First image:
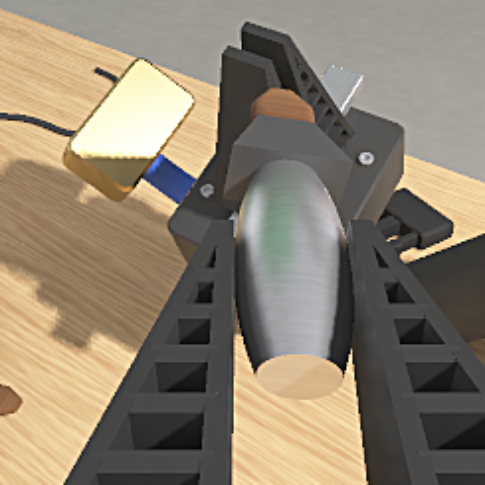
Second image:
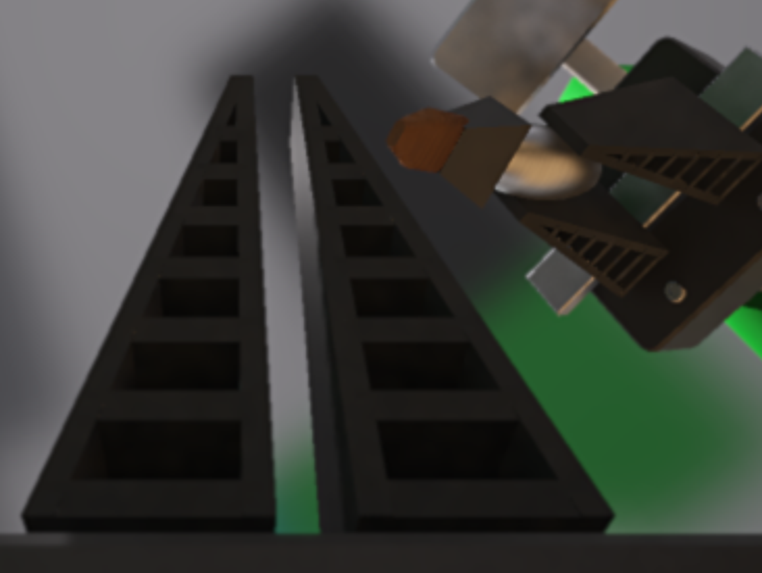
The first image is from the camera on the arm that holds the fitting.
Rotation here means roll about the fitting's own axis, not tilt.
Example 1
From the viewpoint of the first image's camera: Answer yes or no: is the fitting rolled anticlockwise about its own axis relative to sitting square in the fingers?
No

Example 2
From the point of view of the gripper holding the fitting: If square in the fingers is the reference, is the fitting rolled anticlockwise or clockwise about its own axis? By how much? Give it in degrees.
Clockwise, 10 degrees

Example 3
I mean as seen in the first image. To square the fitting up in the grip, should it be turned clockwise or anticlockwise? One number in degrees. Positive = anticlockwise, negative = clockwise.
10

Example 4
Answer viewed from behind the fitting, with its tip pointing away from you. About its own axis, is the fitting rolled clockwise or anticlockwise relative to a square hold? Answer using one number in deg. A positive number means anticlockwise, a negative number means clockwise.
-10

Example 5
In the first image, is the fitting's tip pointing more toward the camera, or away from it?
Away
